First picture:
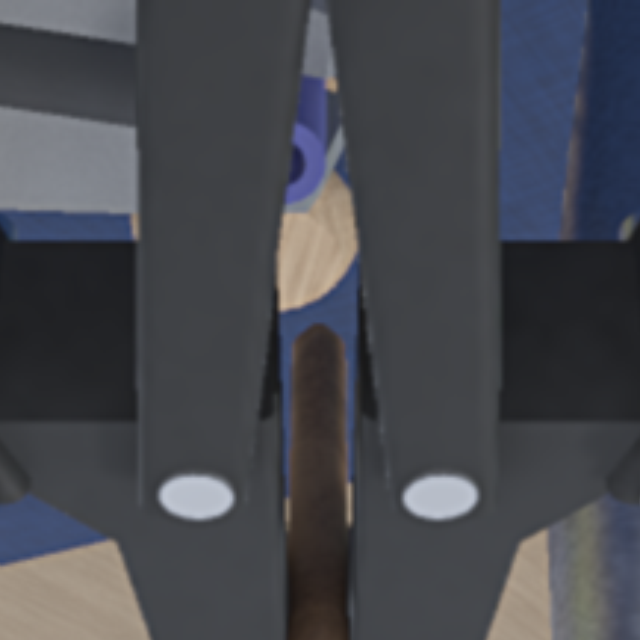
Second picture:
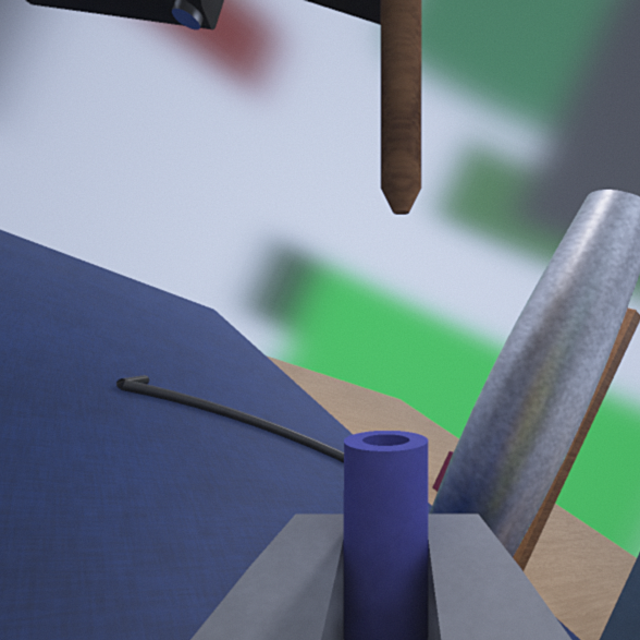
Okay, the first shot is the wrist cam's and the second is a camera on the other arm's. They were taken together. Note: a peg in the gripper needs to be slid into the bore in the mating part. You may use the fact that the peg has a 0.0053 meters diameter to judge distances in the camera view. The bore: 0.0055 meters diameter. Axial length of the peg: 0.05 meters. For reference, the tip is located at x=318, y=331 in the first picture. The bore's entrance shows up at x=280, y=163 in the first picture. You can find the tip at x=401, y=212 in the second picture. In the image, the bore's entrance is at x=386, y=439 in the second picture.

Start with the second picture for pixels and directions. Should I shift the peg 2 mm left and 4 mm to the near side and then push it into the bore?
Yes. It's already straight, so go ahead.
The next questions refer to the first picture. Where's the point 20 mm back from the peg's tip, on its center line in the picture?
x=318, y=461
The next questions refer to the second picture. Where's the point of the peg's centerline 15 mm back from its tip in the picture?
x=401, y=95
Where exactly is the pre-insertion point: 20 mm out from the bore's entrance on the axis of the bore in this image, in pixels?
x=386, y=266
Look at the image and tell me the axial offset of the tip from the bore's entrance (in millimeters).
28
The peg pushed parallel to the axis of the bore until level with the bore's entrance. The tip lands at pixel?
x=401, y=431
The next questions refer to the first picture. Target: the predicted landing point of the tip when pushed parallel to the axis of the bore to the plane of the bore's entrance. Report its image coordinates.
x=318, y=183
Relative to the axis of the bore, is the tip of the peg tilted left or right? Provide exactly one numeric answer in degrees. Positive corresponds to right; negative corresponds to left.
0
